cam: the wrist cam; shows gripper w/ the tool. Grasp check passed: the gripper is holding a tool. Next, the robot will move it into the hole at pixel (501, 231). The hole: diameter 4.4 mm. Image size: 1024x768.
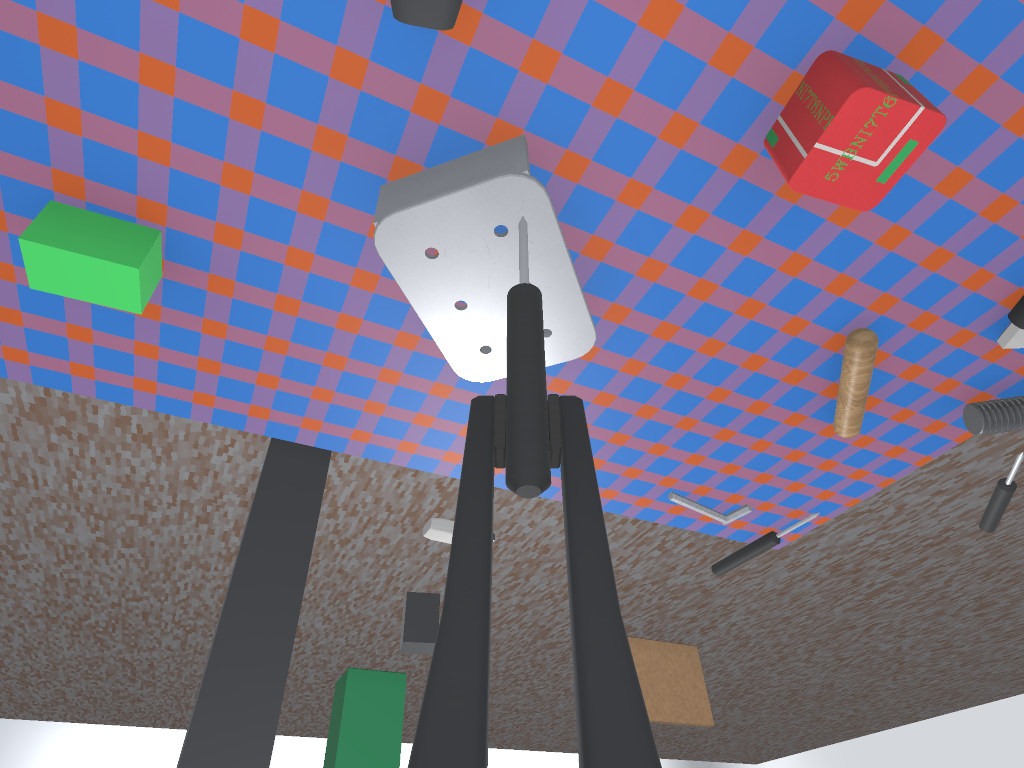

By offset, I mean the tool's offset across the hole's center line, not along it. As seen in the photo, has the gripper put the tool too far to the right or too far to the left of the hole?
It has put it too far to the right.
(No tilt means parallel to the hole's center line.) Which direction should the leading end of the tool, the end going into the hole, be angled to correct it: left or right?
left
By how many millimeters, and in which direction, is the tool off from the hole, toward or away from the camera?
9 mm toward the camera
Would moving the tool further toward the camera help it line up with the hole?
No
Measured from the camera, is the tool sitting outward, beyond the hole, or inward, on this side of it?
Inward
